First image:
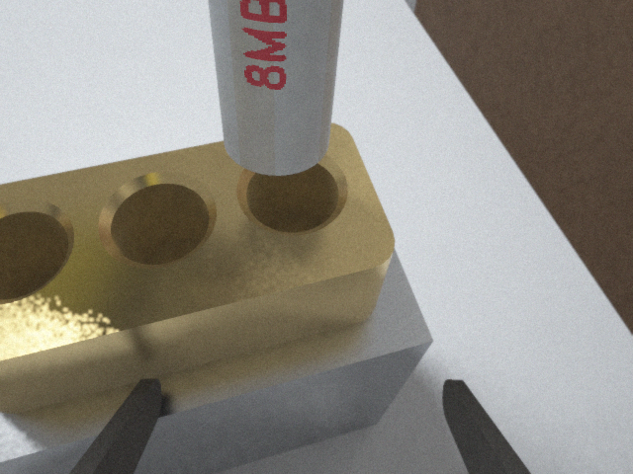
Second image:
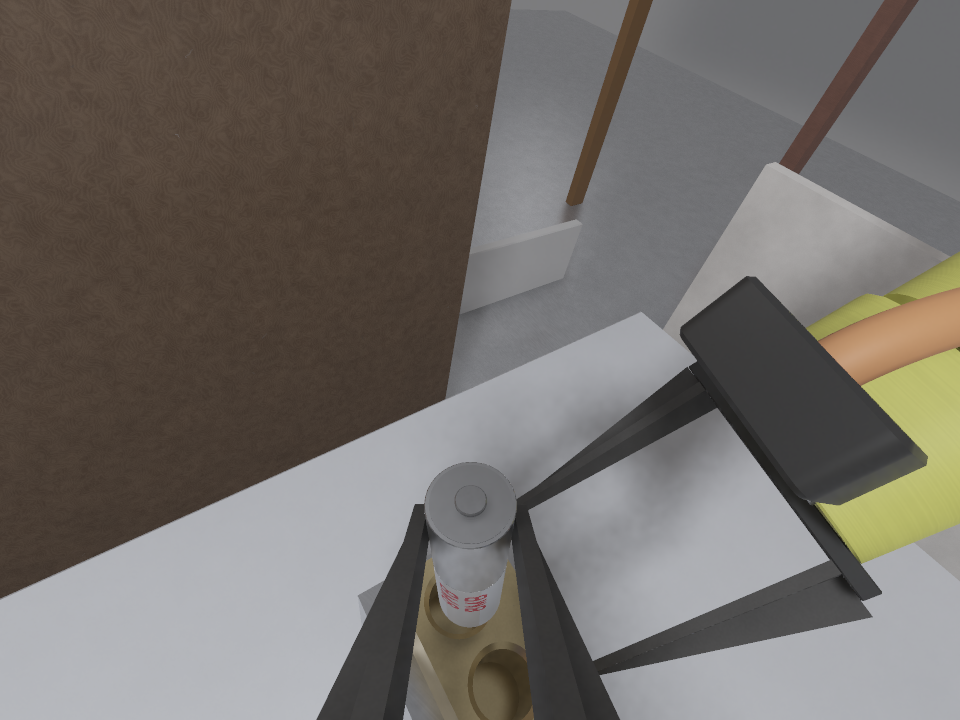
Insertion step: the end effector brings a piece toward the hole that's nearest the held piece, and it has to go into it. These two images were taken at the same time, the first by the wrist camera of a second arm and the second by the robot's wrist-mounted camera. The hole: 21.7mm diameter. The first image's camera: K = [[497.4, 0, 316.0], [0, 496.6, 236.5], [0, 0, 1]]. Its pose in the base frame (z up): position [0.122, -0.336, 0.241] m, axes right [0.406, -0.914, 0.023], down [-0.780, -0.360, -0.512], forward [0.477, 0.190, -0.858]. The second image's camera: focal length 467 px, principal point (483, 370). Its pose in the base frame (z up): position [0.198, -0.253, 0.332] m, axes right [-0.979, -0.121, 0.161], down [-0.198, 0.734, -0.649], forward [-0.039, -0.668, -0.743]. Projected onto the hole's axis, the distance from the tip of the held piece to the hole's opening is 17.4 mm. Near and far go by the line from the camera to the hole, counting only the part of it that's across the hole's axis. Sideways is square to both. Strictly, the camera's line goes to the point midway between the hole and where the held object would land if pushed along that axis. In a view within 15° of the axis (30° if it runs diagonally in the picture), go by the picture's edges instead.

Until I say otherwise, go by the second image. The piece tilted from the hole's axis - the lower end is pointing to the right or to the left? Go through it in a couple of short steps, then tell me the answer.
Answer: Lower end at (469, 593)
50 mm back along its center line: (470, 536)
If it were straight, that would be at (496, 536)
The difference has a component of 24.1 px to the left
At about 3.91 px/mm, that's 24.1 / 3.91 = 6.2 mm
Its top leans asin(6.2 / 50) = 7° that way, so its lower end points to the right
So: right
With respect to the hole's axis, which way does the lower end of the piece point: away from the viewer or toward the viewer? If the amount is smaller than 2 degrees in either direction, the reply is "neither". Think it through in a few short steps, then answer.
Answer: Lower end at (469, 593)
50 mm back along its center line: (470, 536)
If it were straight, that would be at (496, 536)
The difference has a component of 11.2 px toward the viewer
At about 3.72 px/mm, that's 11.2 / 3.72 = 3.0 mm
Its top leans asin(3.0 / 50) = 3° that way, so its lower end points away from the viewer
So: away
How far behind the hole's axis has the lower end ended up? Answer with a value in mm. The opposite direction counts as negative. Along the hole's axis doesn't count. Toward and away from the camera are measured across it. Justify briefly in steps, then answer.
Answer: The second image: lower end at (469, 593), hole at (458, 599)
The first image: lower end at (276, 140), hole at (292, 188)
Let g be the gap along the axis, d the offset away from the second image's camera, and s the offset to the right in the second image
s ≈ 2.5 mm
In the second image it looks 3.4 mm out along the axis: 0.28 g + 0.96 d - 0.02 s = 3.4
In the first image it looks 9.7 mm out along the axis: 0.59 g - 0.56 d - 0.58 s = 9.7
Solving: g = 17.5 mm, d = -1.5 mm
So: -1.5
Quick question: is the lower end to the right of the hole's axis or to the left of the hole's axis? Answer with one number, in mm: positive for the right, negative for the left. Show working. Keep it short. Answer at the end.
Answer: Lower end at (469, 593), hole at (458, 599)
Gap along the axis ≈ 17.4 mm
Pushed straight in, it lands at (463, 607)
Its miss has a component of 7.0 px to the right
Scale that way ≈ 2.76 px/mm
Offset = 7.0 / 2.76 = 2.5 mm
So: 2.5
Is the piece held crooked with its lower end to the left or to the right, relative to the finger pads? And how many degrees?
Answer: 0 degrees
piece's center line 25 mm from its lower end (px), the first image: (276, 20)
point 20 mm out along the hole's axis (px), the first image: (290, 127)
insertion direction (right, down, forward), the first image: [-0.02, 0.51, 0.86]
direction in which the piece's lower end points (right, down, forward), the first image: [-0.06, 0.62, 0.78]
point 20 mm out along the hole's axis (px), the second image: (466, 583)
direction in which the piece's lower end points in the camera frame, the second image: [-0.02, 0.65, 0.76]
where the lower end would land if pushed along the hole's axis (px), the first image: (280, 191)
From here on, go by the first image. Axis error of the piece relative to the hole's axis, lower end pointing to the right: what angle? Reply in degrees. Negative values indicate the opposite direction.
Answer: -3
